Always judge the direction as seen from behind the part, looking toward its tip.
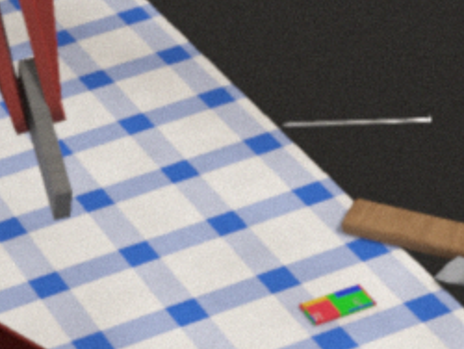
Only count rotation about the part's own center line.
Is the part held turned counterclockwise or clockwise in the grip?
counterclockwise
